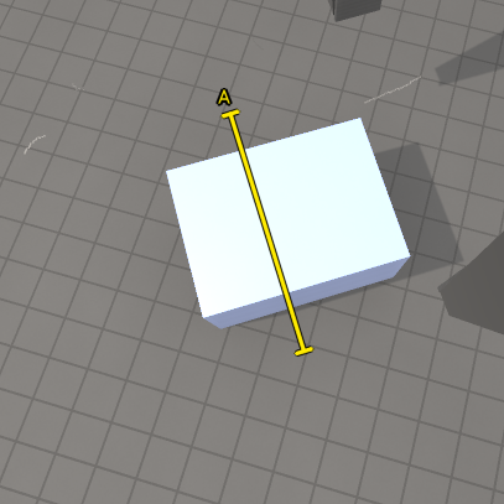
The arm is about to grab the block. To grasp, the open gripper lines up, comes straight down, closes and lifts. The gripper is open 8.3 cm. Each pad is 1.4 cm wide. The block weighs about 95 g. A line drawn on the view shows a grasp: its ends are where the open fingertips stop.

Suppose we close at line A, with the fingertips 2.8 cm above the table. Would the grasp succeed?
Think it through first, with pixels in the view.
Open fingertips: [230, 113] and [304, 351]
Way in: clear.
The fingers overlap it by 0.5 cm from their tips.
Width at the pads: 4.8 cm
Once gripped, the pads press on it head-on.
Weight: about 95 g
Center of mass: [287, 227], 0.7 cm horizontally from the middle of where it's gripped
The pads can hold that.
Answer: Yes.
